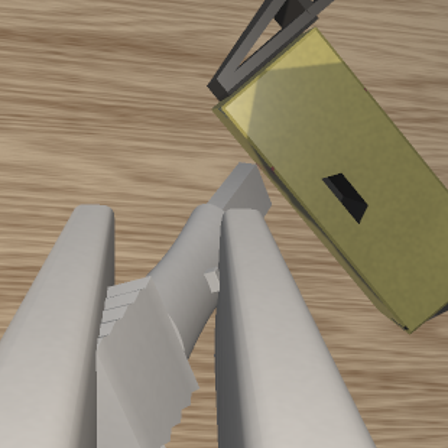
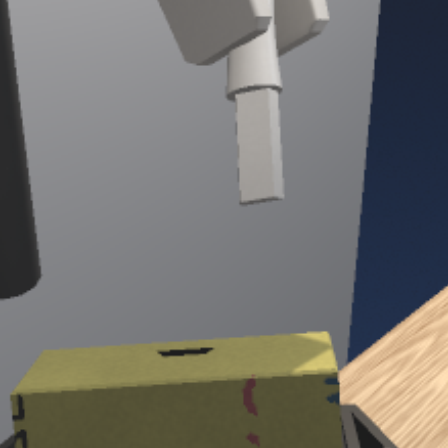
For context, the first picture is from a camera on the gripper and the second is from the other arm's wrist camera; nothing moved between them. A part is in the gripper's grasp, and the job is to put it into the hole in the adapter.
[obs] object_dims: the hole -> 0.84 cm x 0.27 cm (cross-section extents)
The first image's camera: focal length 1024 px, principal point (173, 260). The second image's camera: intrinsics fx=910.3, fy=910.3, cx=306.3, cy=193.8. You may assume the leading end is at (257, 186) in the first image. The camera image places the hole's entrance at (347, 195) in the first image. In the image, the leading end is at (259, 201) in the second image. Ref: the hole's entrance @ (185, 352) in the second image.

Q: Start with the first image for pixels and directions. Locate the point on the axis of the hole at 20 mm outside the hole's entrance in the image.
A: (382, 207)

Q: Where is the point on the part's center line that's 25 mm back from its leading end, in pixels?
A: (196, 273)

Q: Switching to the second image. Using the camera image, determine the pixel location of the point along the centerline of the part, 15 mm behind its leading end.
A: (254, 107)

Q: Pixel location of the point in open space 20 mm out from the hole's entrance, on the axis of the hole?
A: (174, 211)

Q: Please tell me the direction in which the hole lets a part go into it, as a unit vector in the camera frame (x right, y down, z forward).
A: [0.05, 0.99, 0.15]

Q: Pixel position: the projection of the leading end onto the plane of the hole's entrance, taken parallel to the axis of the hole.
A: (267, 326)

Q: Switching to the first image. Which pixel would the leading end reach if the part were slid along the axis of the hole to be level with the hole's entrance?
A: (240, 177)

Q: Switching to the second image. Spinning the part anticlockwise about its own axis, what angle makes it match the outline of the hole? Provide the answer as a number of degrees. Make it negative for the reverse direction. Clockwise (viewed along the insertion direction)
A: +19.7

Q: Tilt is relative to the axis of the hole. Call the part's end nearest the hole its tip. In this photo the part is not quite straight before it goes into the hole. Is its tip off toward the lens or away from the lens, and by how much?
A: Toward the lens, 26.6°

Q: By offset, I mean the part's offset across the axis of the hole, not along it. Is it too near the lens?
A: No

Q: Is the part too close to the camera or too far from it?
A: Too far

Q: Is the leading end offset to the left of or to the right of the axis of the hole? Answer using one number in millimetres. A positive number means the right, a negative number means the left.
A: +12

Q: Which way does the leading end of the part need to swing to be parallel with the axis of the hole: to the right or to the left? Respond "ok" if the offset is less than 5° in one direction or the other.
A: ok

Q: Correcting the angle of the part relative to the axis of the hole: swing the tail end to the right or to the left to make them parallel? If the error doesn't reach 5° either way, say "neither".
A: neither

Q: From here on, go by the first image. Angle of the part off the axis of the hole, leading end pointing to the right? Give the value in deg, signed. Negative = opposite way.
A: +20.1

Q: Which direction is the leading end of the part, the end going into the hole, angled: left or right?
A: right

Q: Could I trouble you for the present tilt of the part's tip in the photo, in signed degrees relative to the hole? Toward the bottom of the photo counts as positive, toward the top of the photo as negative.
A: -16.7°

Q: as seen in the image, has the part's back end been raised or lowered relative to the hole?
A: it's been lowered.
